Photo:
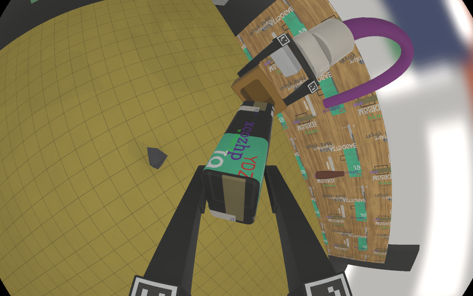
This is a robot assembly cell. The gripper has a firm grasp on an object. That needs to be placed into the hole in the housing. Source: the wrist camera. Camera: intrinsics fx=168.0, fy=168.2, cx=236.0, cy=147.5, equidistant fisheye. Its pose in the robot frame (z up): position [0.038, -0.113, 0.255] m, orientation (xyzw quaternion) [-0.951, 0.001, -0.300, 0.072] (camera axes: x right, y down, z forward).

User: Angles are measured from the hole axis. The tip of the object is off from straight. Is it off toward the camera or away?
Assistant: toward

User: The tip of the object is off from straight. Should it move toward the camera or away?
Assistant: away

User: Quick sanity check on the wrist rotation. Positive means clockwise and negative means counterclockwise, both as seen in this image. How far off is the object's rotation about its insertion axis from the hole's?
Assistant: 38.3°

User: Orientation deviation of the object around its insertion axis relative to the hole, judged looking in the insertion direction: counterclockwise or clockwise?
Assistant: clockwise

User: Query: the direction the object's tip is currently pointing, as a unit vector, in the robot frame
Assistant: [0.62, 0.69, -0.38]

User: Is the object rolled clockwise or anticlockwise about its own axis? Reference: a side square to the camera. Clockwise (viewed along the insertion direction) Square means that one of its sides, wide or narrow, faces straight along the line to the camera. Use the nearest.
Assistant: anticlockwise

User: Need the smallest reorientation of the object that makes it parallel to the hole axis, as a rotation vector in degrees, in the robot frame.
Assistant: [-8, 8, 2]

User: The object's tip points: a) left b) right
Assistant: b

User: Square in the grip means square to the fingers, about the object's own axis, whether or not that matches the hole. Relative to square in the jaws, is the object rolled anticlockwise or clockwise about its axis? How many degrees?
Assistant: 1.3 deg anticlockwise

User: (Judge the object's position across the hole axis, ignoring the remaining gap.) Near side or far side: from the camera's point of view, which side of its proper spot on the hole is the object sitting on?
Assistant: Far side

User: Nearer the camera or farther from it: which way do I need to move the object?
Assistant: Nearer the camera.

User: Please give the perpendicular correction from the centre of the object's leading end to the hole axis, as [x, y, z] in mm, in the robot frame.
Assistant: [0.3, 4.1, 4.9]

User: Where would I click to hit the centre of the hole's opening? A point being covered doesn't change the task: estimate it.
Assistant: (257, 97)

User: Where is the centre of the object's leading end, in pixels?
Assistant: (257, 122)

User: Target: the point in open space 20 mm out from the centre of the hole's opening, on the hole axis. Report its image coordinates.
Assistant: (258, 102)

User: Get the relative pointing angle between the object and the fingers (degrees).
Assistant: 18.1

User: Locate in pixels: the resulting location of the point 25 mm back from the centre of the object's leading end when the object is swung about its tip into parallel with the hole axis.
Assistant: (258, 135)

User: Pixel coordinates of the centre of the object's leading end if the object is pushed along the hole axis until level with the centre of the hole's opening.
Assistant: (255, 101)
